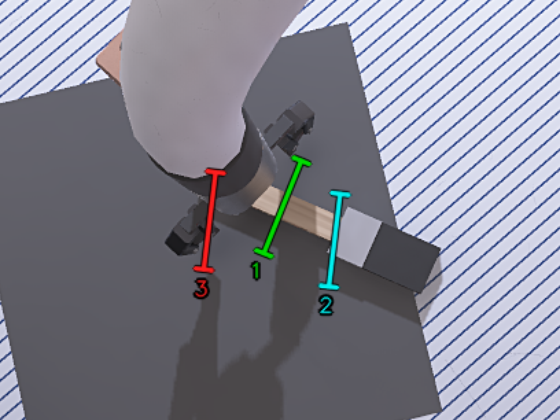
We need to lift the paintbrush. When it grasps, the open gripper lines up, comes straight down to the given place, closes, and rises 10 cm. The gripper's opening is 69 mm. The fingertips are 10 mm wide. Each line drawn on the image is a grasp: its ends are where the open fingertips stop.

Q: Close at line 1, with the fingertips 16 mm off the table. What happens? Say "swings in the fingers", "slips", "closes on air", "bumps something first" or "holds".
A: closes on air
